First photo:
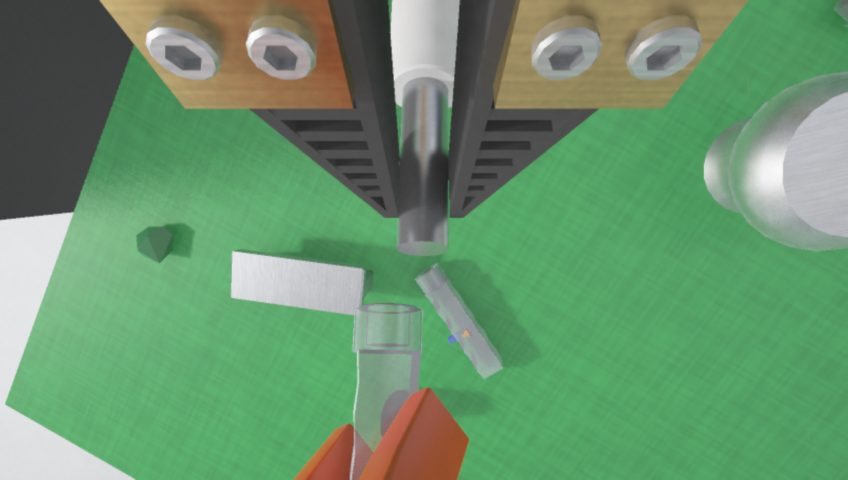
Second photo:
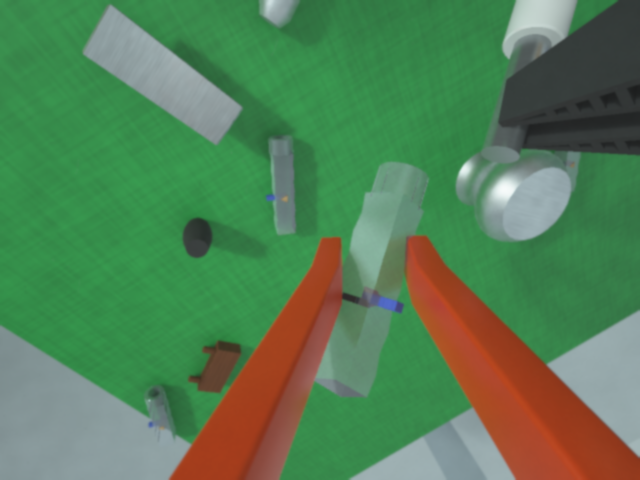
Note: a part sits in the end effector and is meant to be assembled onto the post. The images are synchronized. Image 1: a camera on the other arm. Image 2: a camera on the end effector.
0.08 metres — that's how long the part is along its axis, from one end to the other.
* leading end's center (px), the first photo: (388, 308)
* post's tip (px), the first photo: (422, 249)
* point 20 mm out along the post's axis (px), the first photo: (421, 344)
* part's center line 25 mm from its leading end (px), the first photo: (385, 405)
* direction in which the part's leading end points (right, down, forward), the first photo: [0.01, -0.95, 0.33]
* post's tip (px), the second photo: (499, 155)
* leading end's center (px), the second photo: (403, 173)
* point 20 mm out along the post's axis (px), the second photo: (482, 212)
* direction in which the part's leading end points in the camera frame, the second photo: [0.31, -0.94, 0.14]
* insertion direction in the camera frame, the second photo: [0.33, -0.93, 0.12]
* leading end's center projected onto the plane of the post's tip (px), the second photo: (410, 151)
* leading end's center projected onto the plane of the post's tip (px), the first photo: (390, 277)

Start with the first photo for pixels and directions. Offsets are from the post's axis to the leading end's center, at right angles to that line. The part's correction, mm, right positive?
7.8 mm

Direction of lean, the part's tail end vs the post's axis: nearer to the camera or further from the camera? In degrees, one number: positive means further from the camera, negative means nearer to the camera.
-1.5

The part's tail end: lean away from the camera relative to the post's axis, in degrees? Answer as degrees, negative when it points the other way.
-1.5

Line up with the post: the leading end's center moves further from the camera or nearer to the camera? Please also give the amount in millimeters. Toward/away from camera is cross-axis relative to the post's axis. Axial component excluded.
nearer, 29.8 mm

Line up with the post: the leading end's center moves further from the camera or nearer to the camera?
nearer
